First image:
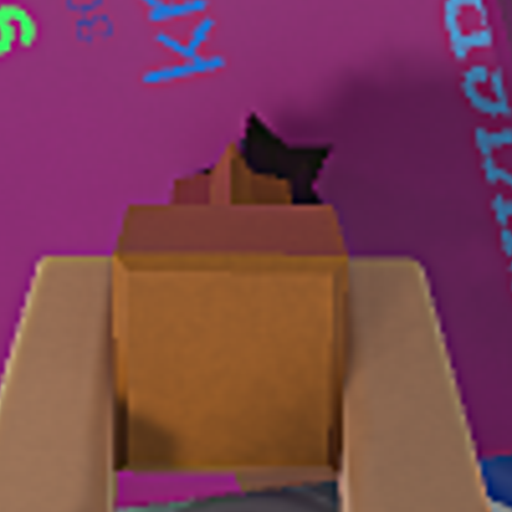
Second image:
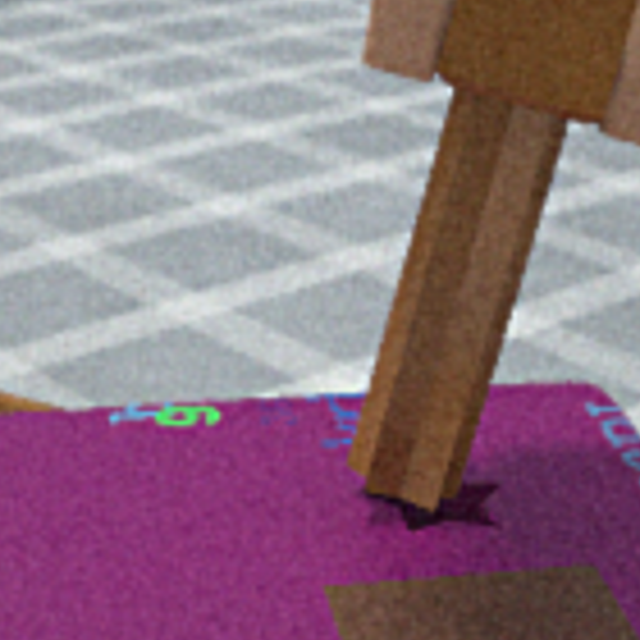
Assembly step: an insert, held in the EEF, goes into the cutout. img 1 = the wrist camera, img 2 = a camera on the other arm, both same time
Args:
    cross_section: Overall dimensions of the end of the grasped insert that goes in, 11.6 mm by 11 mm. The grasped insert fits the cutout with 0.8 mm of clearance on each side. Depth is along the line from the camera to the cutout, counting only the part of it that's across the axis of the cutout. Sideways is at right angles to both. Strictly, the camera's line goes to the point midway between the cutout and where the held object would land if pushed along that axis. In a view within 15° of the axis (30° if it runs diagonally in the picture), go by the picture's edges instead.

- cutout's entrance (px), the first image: (271, 182)
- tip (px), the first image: (231, 198)
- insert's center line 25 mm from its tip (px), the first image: (230, 256)
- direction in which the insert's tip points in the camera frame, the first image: [-0.01, -0.24, 0.97]
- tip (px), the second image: (400, 486)
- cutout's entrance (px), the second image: (438, 498)
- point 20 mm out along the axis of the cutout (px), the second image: (449, 313)
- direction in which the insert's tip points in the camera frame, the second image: [-0.27, 0.92, 0.28]
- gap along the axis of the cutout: 1.8 mm
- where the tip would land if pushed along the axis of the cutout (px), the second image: (399, 502)
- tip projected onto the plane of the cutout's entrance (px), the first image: (235, 191)

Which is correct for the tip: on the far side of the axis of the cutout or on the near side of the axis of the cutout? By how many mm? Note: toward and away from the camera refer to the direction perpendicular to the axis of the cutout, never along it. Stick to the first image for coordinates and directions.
3.0 mm to the far side

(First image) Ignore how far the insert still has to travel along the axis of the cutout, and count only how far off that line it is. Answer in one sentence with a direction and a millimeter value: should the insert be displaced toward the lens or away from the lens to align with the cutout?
It should be displaced 3.0 mm toward the lens.

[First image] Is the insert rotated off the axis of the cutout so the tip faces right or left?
left

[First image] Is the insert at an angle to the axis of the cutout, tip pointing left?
yes

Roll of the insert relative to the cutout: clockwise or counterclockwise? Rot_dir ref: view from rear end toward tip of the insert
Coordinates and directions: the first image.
clockwise

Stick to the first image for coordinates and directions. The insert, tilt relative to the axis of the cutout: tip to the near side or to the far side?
far side

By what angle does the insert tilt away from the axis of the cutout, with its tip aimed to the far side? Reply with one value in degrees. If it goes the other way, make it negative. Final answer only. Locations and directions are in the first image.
16

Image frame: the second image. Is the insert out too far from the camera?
No

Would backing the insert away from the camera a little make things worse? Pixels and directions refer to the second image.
No

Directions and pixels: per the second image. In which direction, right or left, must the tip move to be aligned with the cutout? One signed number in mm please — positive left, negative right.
-3.9

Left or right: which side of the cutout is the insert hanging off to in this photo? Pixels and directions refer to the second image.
left
